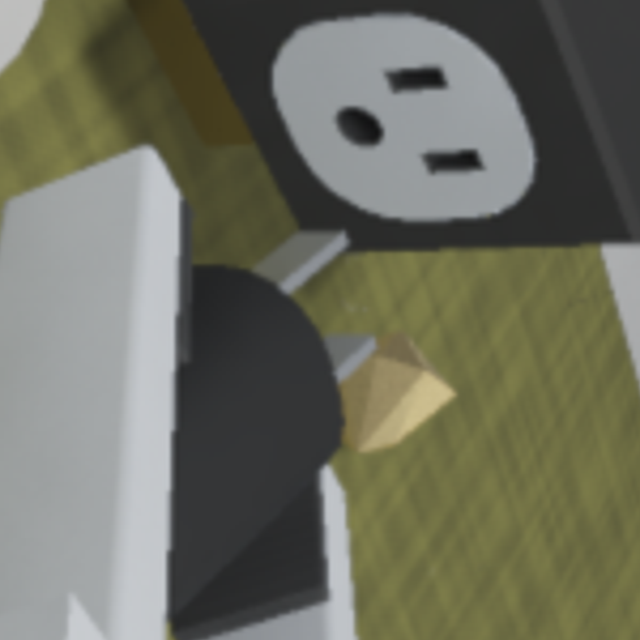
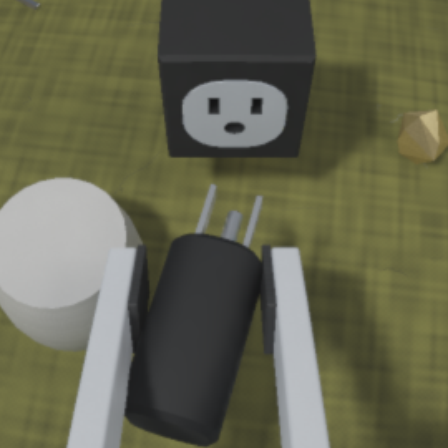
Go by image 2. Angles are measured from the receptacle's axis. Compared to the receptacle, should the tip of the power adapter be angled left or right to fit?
Left.

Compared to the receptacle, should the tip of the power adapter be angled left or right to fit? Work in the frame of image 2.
Left.

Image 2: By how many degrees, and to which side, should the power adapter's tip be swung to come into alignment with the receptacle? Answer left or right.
16 degrees, left
